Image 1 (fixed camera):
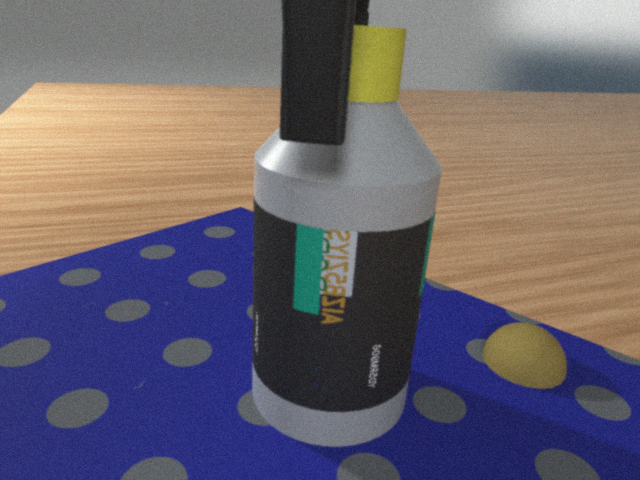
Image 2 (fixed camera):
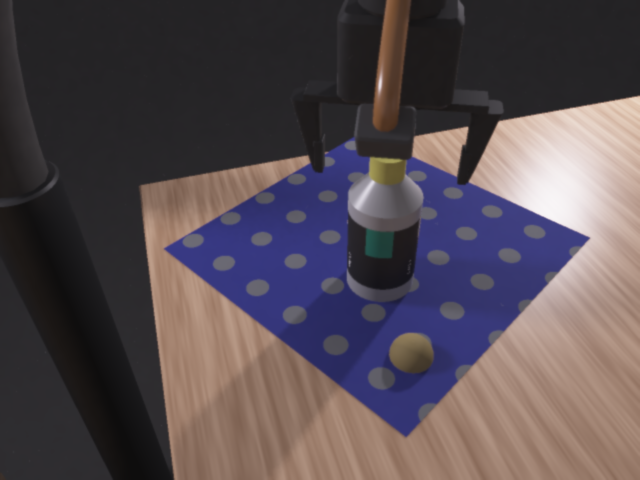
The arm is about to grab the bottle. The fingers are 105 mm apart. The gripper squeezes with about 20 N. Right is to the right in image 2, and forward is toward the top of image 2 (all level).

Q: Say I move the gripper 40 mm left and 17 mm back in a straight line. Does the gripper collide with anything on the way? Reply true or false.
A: false
